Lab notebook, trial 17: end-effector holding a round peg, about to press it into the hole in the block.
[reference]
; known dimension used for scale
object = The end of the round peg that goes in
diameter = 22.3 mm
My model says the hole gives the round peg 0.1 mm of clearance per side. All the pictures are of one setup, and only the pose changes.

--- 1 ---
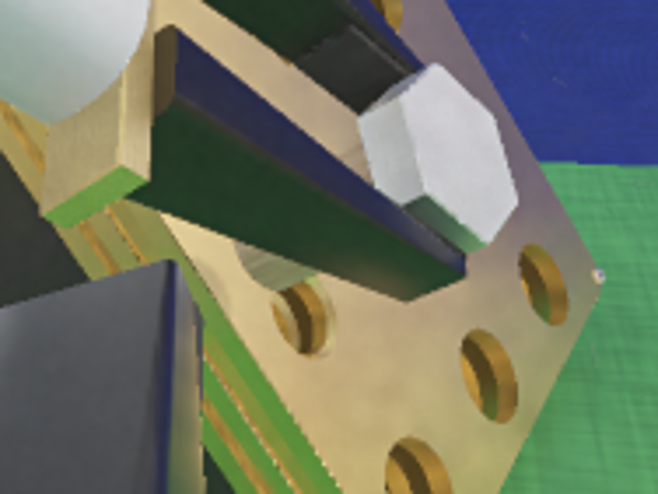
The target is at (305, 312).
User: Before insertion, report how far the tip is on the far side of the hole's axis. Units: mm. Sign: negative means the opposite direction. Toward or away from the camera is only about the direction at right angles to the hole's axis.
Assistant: -28.8

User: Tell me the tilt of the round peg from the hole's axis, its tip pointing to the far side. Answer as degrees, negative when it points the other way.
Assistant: 0

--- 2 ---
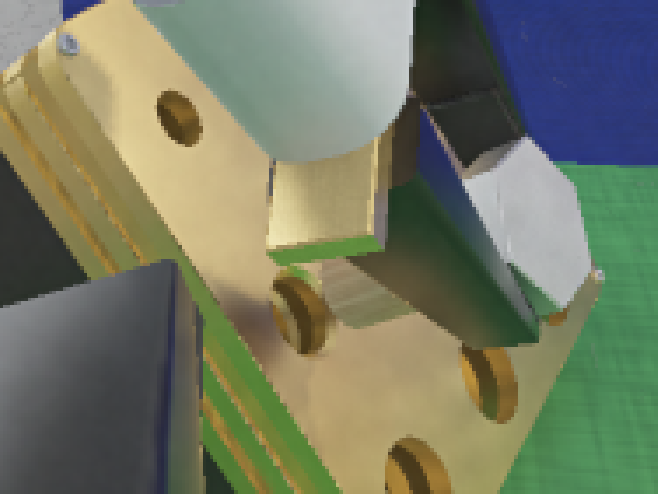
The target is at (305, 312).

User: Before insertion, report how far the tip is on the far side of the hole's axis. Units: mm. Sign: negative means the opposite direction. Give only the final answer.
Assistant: -2.5

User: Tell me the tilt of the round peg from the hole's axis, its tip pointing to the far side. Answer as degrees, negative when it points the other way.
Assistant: 2

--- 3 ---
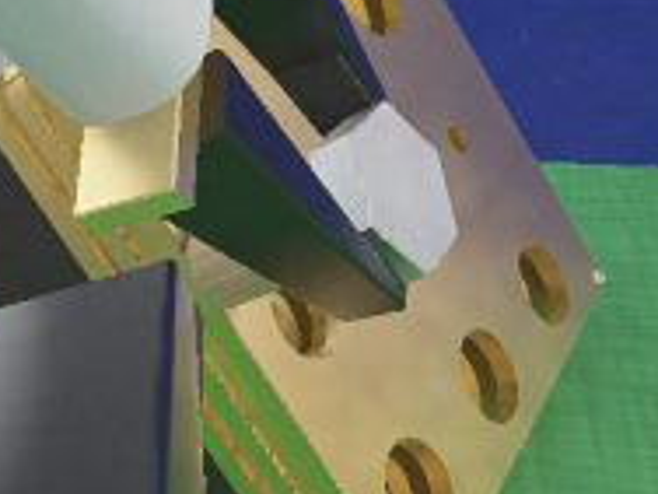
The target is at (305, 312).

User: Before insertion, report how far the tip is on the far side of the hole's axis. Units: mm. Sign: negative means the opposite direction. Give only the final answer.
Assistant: -27.6

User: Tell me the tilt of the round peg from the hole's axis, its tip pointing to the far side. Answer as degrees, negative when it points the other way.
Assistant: -2

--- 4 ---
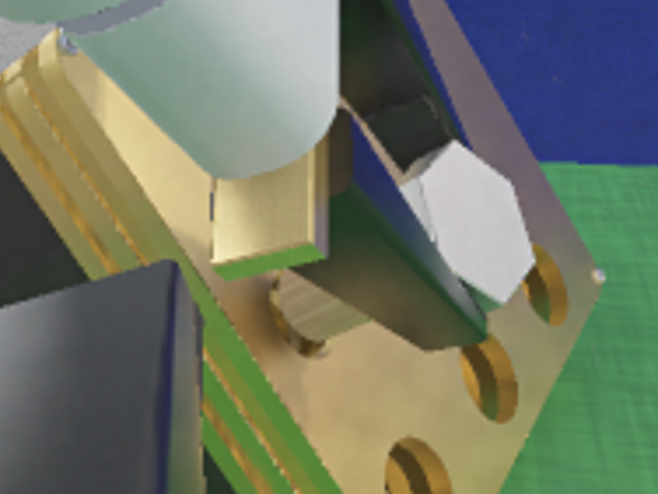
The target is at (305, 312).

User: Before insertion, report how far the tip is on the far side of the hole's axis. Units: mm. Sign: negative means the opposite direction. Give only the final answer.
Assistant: -3.6

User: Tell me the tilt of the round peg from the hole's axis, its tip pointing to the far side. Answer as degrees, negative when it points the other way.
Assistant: 5

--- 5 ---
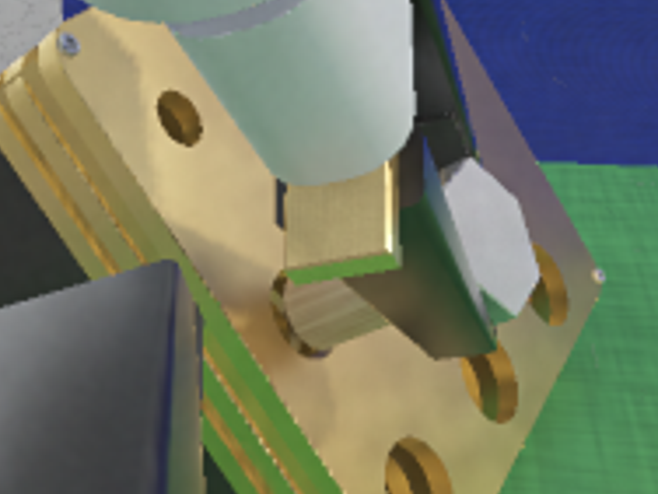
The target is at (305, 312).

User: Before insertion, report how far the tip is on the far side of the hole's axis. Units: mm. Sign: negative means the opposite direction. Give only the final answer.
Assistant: 0.1

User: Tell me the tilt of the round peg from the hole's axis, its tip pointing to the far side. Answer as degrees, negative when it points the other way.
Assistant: -1

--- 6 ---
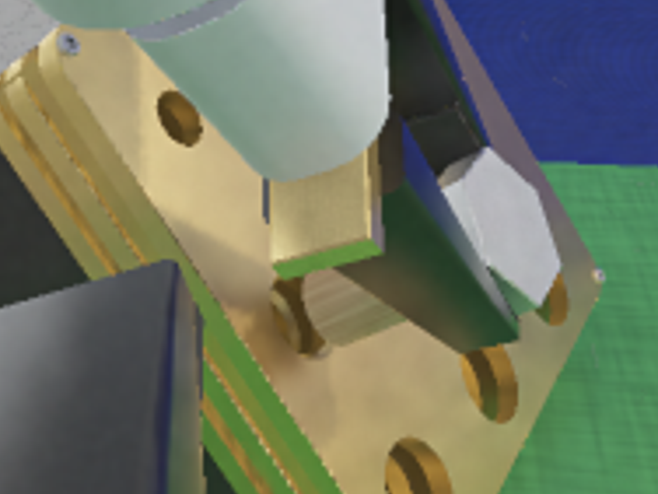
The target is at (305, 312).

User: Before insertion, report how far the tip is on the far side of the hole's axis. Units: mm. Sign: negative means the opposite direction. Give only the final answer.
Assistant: 1.9

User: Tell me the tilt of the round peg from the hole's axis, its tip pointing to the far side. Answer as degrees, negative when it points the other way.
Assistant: -1

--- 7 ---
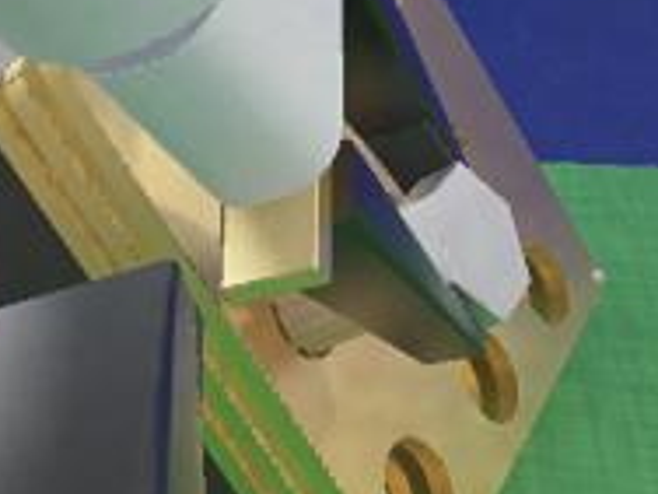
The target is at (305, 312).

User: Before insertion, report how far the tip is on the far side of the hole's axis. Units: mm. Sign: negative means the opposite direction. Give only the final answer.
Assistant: 0.0

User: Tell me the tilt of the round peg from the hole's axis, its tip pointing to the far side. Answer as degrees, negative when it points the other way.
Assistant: 0

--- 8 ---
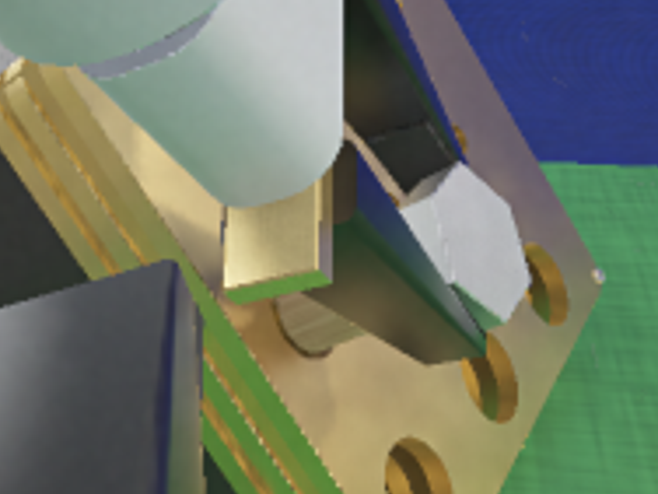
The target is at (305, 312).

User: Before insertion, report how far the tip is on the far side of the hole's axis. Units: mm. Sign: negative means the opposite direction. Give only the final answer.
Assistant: 0.1

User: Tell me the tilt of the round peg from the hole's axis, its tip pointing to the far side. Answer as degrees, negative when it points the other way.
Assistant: 0
